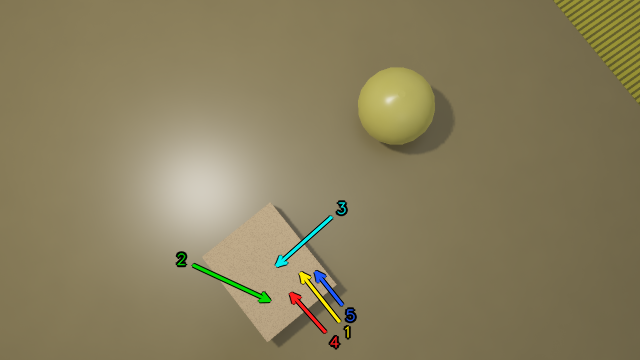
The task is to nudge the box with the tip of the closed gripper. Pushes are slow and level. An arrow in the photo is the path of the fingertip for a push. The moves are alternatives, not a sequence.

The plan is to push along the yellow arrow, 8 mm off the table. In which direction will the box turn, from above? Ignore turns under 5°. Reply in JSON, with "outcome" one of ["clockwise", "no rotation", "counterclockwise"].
{"outcome": "counterclockwise"}

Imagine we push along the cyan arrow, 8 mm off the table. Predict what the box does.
It slides along with almost no turn.

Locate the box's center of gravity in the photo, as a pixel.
(270, 270)

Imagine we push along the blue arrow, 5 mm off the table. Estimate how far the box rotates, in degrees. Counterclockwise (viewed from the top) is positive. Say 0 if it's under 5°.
17
